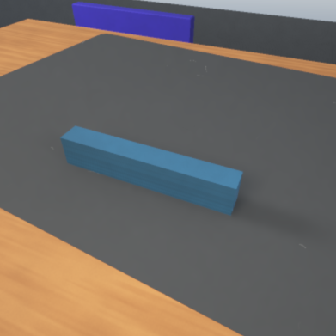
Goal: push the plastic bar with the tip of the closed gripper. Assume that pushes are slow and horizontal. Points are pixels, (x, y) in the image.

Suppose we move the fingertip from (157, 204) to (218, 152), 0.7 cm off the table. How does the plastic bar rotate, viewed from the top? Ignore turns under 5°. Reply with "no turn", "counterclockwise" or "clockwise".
counterclockwise
